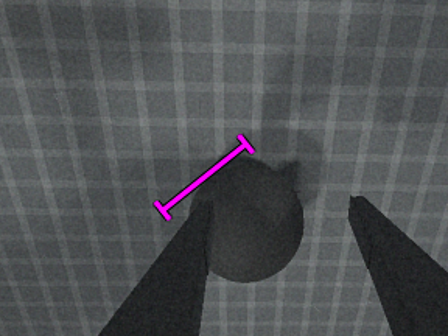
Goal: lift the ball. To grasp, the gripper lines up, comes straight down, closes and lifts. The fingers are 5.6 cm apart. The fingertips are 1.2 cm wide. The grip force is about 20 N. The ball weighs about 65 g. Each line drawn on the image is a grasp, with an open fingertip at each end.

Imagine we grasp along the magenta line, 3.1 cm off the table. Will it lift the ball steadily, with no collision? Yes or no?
No
